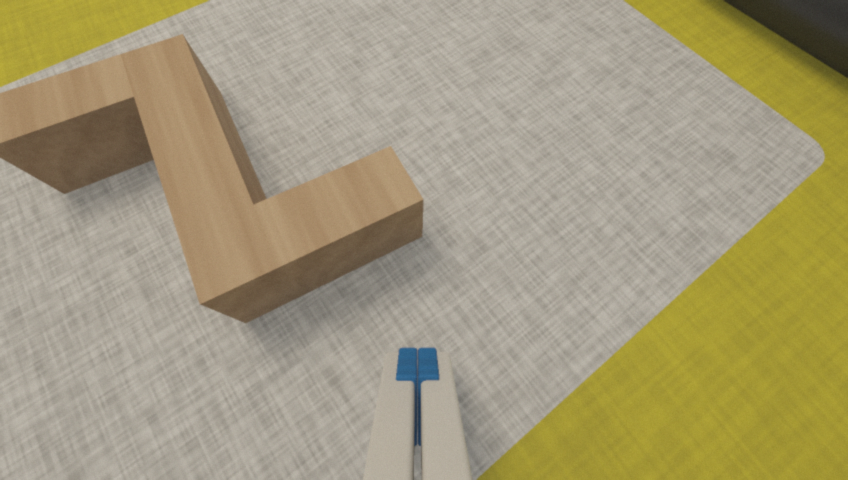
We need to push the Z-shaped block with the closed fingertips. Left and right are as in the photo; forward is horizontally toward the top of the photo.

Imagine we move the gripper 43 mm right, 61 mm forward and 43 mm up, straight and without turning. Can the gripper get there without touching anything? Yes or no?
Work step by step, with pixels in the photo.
Path of the gripper's tip: (417, 378) to (556, 165)
Height above the table: 7 mm to 49 mm
Nothing is in the way.
Answer: Yes

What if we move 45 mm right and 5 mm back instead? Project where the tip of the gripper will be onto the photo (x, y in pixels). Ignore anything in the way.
(544, 395)

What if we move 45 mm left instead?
(289, 378)
